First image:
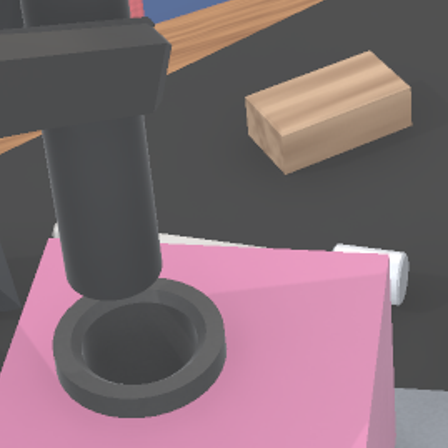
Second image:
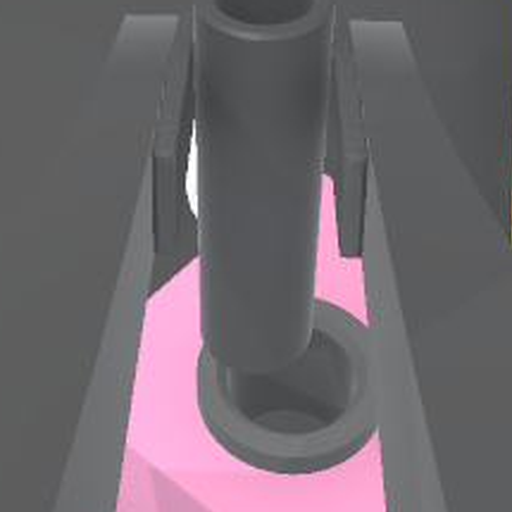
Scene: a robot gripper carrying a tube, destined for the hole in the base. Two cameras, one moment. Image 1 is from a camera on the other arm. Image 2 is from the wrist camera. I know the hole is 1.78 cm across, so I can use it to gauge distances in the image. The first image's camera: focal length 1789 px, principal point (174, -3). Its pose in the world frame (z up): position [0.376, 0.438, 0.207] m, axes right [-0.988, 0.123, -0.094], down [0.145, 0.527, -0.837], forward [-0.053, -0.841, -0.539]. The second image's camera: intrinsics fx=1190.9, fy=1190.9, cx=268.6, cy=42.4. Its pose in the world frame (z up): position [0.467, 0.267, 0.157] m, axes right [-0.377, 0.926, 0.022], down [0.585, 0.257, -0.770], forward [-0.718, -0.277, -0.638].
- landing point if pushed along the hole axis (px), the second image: (254, 371)
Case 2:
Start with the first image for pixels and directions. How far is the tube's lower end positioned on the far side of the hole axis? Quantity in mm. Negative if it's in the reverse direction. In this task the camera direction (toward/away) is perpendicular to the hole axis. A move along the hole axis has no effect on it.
5
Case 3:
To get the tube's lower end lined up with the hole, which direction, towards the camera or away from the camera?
towards
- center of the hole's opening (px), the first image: (138, 335)
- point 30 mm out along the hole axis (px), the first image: (116, 180)
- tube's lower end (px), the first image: (114, 267)
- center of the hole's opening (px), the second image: (292, 371)
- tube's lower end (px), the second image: (256, 326)
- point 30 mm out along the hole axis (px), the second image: (300, 223)
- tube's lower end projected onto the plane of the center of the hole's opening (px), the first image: (121, 317)
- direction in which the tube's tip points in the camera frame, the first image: [0.09, 0.84, 0.54]
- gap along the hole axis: 10 mm
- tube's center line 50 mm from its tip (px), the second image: (263, 31)
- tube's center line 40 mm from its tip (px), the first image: (81, 49)
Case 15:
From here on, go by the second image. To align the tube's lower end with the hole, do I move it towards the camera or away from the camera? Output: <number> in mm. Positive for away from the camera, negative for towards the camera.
0
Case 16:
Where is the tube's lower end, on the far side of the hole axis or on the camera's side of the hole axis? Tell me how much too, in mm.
0 mm
